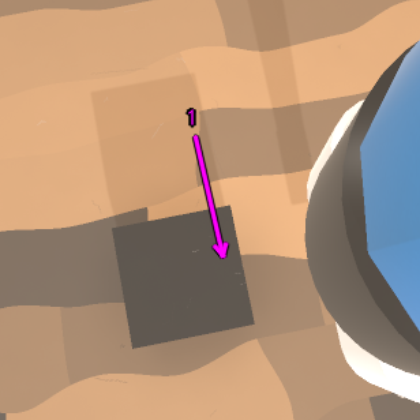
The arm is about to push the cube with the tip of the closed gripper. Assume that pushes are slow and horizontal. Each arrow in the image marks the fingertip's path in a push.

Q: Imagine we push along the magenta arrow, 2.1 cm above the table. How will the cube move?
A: It slides, and turns clockwise by about 20° (seen from above).
